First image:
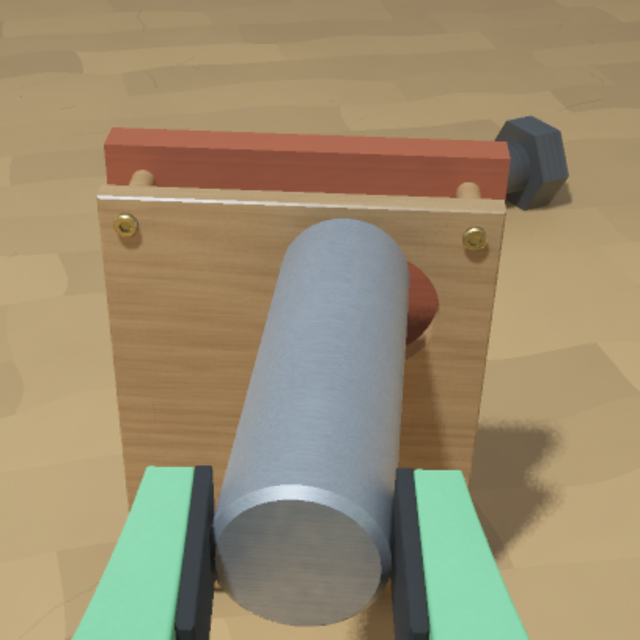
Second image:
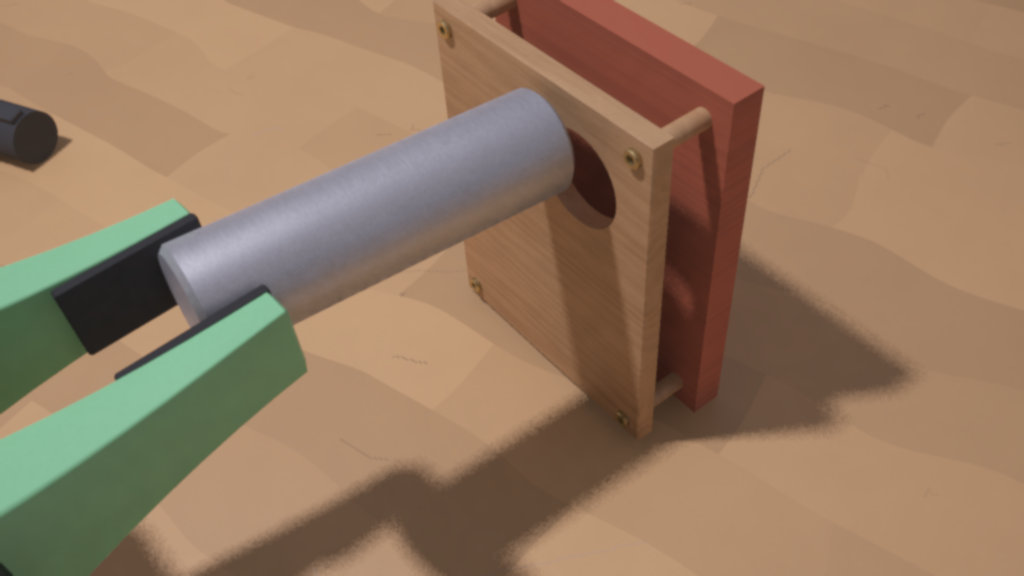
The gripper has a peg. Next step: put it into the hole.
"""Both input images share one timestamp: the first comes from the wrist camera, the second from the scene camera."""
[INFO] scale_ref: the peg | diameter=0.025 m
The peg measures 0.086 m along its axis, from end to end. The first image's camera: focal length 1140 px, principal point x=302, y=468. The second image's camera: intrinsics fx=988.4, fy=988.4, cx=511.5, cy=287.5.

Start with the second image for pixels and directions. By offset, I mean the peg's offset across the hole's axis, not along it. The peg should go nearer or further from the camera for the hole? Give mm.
Further, 3.3 mm.

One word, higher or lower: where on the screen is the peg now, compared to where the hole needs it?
higher

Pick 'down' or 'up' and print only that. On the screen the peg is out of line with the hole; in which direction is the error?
up

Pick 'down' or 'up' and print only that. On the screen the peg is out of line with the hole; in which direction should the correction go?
down

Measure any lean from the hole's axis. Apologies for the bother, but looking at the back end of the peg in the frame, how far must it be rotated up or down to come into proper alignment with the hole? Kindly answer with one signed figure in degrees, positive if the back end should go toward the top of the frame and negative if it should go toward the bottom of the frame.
-3.1°

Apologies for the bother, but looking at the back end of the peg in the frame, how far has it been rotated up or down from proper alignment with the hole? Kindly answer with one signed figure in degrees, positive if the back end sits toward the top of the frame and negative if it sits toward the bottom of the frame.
+3.1°

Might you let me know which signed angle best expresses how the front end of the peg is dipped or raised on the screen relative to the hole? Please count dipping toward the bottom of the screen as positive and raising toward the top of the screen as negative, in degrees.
+3.1°
